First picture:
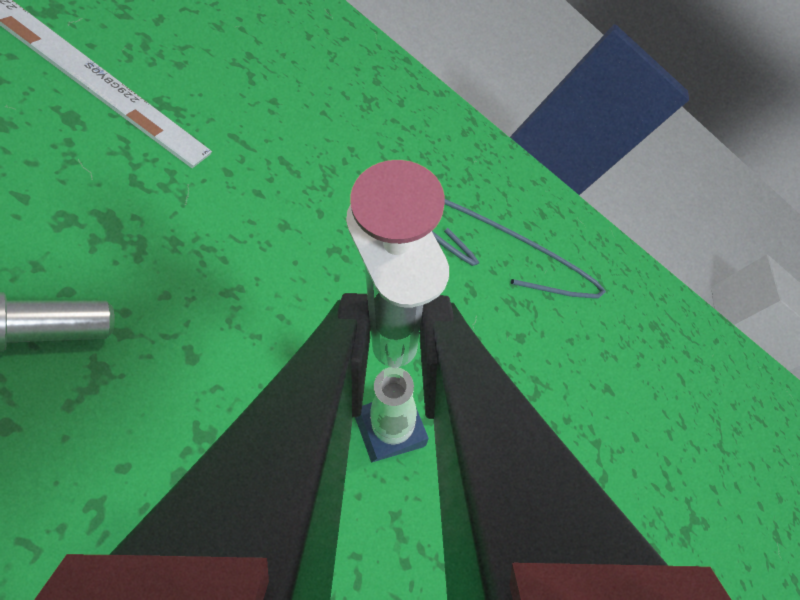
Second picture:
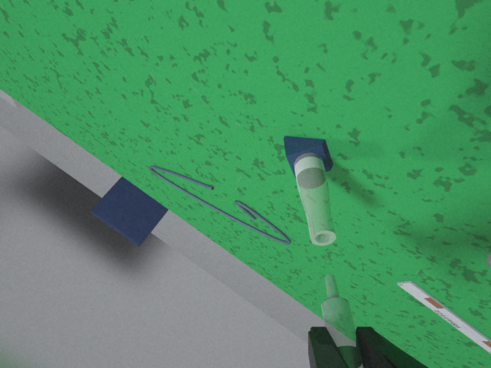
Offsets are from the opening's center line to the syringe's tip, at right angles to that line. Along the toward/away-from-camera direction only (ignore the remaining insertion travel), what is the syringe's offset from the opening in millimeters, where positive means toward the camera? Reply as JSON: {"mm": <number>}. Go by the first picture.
{"mm": -2.0}

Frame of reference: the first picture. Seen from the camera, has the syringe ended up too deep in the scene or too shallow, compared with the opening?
Too deep

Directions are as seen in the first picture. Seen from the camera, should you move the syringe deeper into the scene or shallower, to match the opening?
Shallower
